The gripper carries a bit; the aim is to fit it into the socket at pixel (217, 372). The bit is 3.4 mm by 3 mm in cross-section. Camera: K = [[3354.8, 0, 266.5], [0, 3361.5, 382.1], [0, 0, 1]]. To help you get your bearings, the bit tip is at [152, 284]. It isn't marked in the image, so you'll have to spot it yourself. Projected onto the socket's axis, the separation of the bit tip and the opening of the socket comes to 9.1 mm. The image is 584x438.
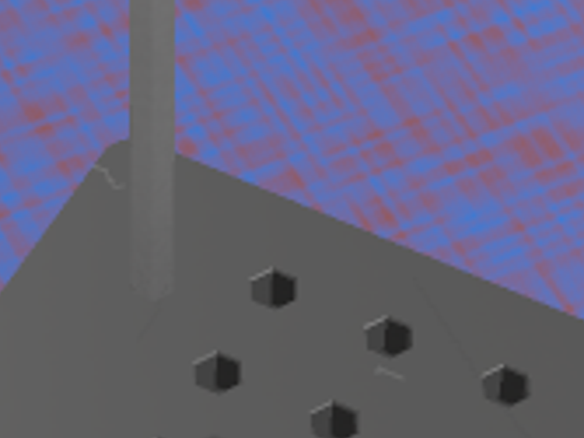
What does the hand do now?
Shift the bit 4.8 mm right and 0.8 mm closer to the camera. Then push it straight in.
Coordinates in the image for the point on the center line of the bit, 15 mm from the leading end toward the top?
[152, 145]
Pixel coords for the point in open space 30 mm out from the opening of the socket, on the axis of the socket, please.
[225, 97]
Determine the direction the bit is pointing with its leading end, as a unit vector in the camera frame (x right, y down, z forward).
[-0.03, 0.61, 0.79]
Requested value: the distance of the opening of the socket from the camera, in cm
24.8 cm
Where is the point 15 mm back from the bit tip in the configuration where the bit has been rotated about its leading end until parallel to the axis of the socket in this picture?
[152, 145]
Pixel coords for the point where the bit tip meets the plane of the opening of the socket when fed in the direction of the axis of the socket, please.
[152, 362]
